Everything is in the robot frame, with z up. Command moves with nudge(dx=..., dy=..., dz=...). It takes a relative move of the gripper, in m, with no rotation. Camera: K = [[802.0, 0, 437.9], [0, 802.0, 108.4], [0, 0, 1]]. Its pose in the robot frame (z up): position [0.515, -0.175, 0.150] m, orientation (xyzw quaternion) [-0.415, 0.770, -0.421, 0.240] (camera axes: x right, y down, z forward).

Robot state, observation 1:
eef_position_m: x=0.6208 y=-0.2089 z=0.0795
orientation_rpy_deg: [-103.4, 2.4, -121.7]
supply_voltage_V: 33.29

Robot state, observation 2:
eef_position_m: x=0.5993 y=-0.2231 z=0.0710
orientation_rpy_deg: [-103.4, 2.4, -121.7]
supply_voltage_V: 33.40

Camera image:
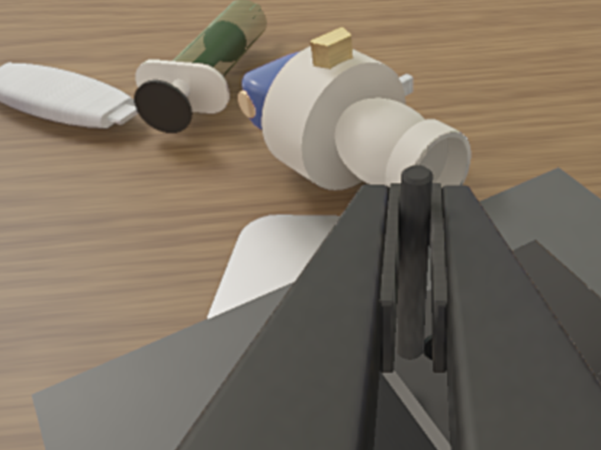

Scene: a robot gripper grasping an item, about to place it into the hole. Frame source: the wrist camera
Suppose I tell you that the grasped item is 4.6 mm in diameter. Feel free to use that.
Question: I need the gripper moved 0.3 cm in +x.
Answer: nudge(dx=0.0030, dy=0.0000, dz=0.0000)
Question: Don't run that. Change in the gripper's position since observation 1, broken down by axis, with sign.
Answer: x=-0.0215 y=-0.0142 z=-0.0085
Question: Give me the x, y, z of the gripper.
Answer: x=0.5993 y=-0.2231 z=0.0710
